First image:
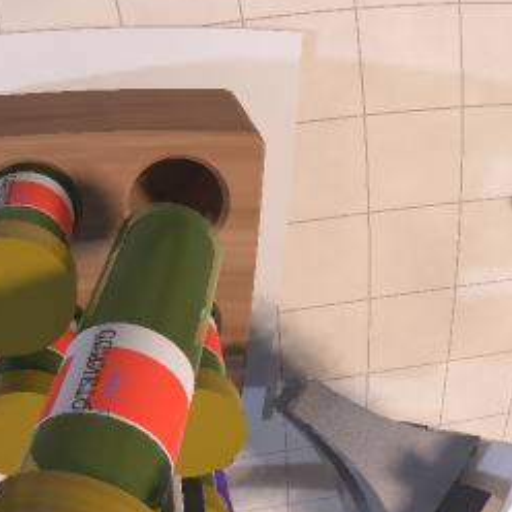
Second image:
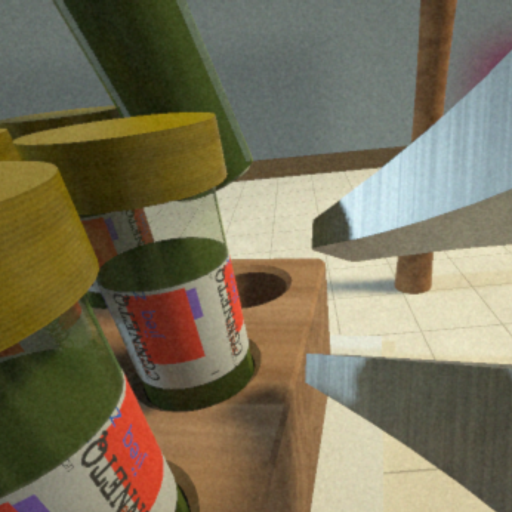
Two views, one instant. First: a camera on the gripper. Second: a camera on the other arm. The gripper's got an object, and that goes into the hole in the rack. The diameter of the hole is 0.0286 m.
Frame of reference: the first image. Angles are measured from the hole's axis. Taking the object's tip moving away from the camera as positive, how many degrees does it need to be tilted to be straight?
5°
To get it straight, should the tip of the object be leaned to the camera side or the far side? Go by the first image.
Lean it 5° to the far side.
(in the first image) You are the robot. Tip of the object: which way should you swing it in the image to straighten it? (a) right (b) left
b
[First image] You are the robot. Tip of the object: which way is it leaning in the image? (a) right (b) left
a
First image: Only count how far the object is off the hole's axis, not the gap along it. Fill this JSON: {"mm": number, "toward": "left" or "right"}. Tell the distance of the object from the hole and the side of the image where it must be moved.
{"mm": 4.0, "toward": "right"}
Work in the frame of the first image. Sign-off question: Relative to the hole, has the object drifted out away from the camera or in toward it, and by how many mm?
In toward the camera, 3.5 mm
